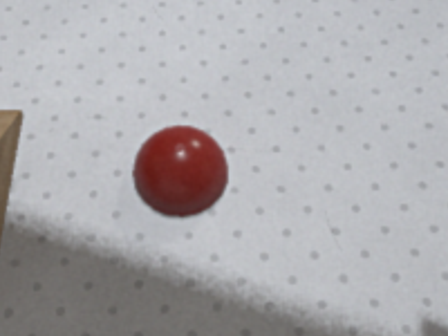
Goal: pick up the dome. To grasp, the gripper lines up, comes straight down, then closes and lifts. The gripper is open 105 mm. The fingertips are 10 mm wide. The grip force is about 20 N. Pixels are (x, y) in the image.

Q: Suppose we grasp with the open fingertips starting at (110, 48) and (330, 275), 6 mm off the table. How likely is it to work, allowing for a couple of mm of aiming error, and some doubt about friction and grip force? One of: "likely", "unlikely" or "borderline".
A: borderline
